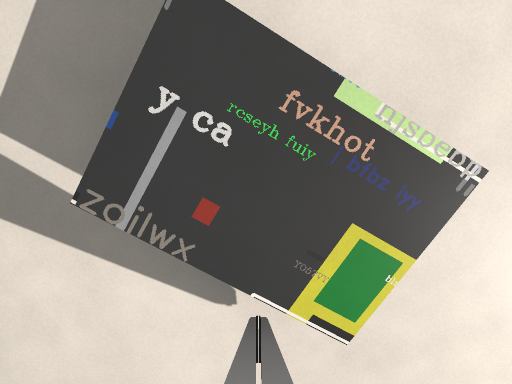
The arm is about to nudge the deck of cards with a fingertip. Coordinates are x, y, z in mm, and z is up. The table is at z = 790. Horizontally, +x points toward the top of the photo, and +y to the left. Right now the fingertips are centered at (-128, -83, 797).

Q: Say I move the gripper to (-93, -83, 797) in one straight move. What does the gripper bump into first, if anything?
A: The deck of cards
